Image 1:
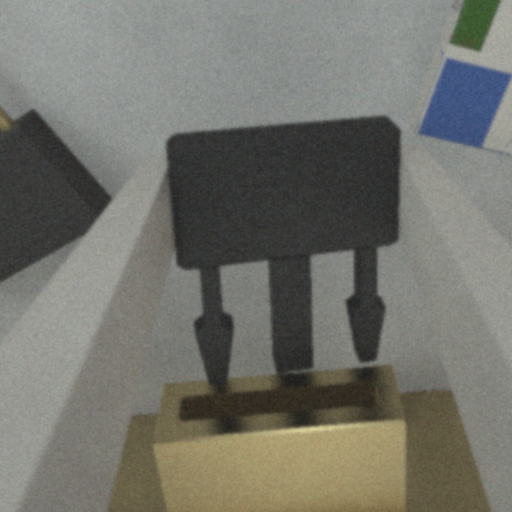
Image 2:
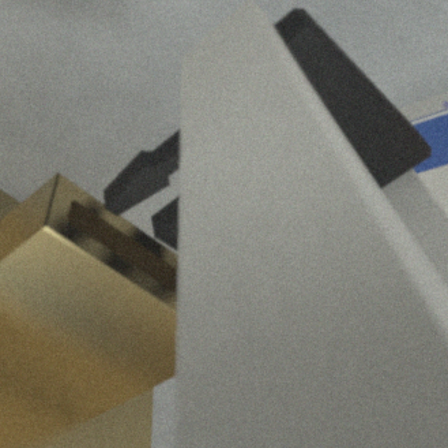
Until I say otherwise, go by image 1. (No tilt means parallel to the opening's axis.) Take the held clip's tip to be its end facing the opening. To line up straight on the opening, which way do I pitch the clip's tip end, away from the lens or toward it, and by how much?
Away from the lens, 6°

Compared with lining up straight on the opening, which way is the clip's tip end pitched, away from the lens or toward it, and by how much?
Toward the lens, 6°

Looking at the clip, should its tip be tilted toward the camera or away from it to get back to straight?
away

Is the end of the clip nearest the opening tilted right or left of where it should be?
left

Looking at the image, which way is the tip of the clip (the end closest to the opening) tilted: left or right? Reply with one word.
left

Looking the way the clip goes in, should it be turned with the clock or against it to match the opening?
With it

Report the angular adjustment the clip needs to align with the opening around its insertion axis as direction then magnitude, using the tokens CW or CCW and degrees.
CW 8

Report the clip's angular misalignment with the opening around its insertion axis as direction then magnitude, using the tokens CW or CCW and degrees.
CCW 8

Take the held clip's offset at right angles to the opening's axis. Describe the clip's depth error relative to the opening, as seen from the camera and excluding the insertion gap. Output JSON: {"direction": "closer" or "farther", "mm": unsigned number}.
{"direction": "farther", "mm": 6.7}

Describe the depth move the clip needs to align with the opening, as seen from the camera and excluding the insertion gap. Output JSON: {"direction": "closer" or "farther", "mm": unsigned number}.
{"direction": "closer", "mm": 6.7}

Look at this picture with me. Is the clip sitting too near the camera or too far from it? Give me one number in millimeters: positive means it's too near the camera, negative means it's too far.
-6.7 mm

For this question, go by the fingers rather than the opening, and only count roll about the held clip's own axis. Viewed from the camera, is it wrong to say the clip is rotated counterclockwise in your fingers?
No

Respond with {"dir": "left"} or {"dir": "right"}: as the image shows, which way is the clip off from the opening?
{"dir": "right"}

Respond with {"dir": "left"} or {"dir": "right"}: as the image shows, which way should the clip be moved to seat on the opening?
{"dir": "left"}

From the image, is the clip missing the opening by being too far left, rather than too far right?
No
